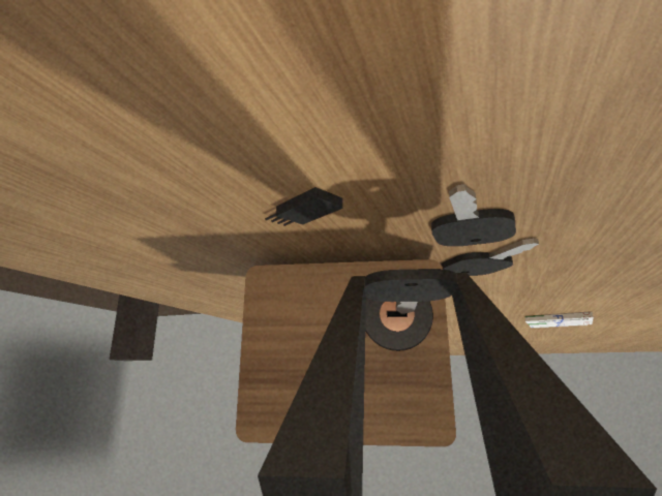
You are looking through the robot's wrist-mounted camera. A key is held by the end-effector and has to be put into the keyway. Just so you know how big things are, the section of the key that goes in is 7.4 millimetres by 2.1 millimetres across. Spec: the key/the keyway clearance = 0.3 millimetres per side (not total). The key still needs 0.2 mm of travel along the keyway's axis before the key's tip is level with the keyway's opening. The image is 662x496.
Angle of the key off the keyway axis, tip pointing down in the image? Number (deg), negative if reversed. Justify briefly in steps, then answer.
Tip at [403, 310]
50 mm back along its center line: [412, 274]
If it were straight, that would be at [408, 282]
The difference has a component of 7.6 px up in the image
At about 3.46 px/mm, that's 7.6 / 3.46 = 2.2 mm
Its tail end leans asin(2.2 / 50) = 3° that way, so its tip points down in the image
Answer: 3

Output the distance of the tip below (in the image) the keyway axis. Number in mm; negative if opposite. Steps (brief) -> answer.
Tip at [403, 310], keyway at [396, 313]
Gap along the axis ≈ 0.2 mm
Pushed straight in, it lands at [403, 310]
Its miss has a component of 2.8 px up in the image
Scale that way ≈ 2.53 px/mm
Offset = 2.8 / 2.53 = 1.1 mm
Answer: -1.1
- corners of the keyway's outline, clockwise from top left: [386, 310], [407, 310], [407, 317], [386, 317]
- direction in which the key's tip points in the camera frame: [0.11, 0.35, 0.93]
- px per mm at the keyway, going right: 2.6
